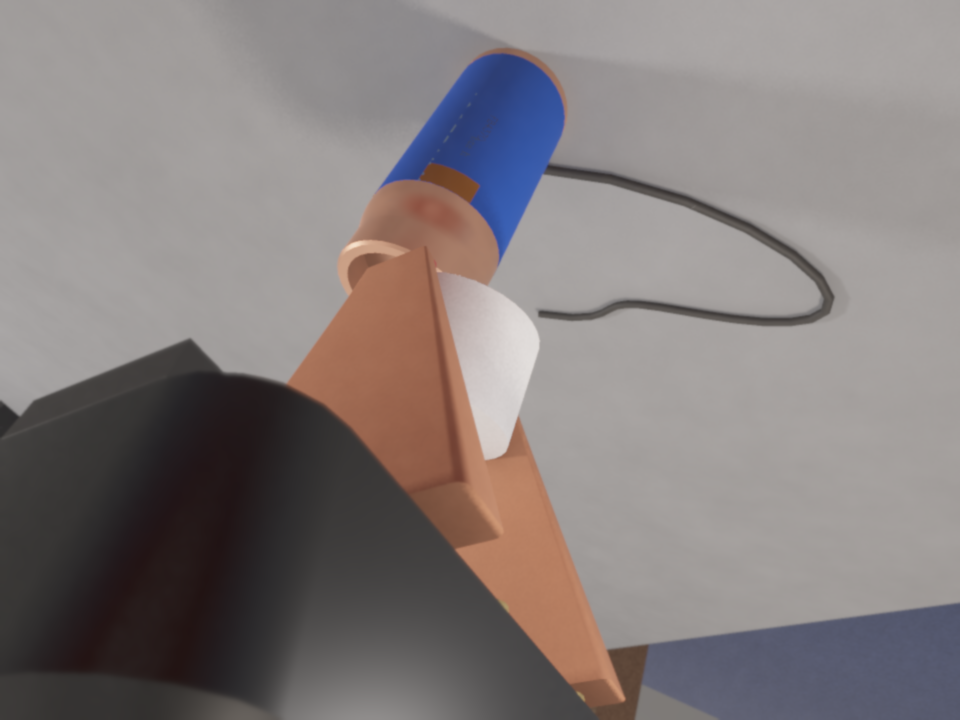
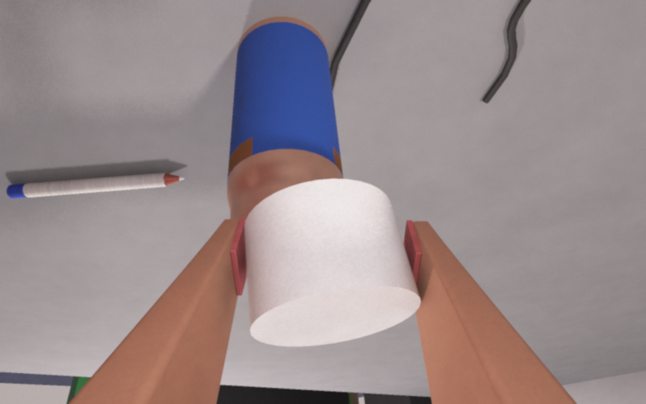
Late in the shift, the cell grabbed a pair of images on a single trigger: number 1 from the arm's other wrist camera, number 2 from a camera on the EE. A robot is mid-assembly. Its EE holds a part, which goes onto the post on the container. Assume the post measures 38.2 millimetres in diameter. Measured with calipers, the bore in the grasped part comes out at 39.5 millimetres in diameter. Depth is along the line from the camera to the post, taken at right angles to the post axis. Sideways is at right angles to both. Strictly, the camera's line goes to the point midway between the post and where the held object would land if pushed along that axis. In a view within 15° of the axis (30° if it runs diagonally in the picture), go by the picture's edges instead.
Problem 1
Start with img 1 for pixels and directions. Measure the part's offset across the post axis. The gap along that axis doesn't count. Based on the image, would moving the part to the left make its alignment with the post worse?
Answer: No
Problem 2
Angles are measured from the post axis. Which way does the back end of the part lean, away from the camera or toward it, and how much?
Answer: Away from the camera, 3 degrees.
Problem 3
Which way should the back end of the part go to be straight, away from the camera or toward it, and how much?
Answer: Toward the camera, 3 degrees.
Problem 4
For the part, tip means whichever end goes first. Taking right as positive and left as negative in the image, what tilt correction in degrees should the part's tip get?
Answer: 4°
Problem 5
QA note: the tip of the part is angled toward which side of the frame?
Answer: Left
